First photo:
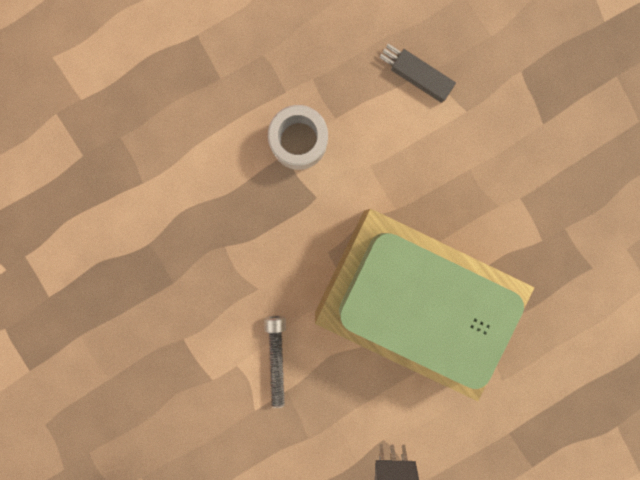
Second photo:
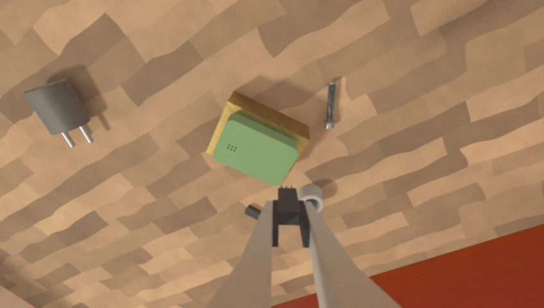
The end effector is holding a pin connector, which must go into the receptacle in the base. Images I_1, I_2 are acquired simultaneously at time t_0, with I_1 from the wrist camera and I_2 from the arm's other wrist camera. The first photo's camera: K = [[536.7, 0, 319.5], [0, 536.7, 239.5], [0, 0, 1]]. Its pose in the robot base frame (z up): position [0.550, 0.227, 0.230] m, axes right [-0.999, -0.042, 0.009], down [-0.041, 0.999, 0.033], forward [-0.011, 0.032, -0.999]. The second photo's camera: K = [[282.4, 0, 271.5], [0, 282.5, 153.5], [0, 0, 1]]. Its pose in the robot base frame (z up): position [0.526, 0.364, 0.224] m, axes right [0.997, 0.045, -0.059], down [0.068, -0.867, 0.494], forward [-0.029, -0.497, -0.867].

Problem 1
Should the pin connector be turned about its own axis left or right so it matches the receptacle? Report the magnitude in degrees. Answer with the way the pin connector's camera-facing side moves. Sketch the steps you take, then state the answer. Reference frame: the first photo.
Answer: Across its tip, its midline runs from (379, 450) to (404, 450)
Matched to the receptacle, that would run from (380, 445) to (403, 455)
So it's rolled about 25° left
Final answer: 25° right

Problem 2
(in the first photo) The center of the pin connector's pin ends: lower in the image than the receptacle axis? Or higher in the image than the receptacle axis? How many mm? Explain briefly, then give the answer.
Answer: Tip at (391, 450), receptacle at (480, 326)
Gap along the axis ≈ 68.1 mm
Pushed straight in, it lands at (364, 368)
Its miss has a component of 41.9 px down in the image
Scale that way ≈ 2.8 px/mm
Offset = 41.9 / 2.8 = 15.0 mm
Final answer: 15.0 mm lower

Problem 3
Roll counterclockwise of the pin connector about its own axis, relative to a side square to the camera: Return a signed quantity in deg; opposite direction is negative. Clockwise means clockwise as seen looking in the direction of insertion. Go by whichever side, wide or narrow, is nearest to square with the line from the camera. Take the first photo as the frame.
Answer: -9

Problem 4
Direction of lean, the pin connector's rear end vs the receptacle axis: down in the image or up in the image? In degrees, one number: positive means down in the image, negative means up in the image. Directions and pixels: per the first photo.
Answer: +16
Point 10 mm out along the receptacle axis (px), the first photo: (489, 332)
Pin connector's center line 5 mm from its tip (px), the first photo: (394, 465)
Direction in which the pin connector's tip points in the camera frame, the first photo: [0.03, -0.31, 0.95]
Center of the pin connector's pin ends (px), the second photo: (286, 188)
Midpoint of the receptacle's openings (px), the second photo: (232, 148)
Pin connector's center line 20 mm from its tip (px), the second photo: (287, 205)
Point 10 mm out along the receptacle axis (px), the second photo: (229, 154)
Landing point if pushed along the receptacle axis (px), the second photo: (287, 131)

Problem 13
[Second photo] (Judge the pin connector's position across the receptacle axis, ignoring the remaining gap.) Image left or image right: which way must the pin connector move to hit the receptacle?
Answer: Image left

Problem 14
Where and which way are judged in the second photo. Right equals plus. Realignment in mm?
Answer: -37.0 mm
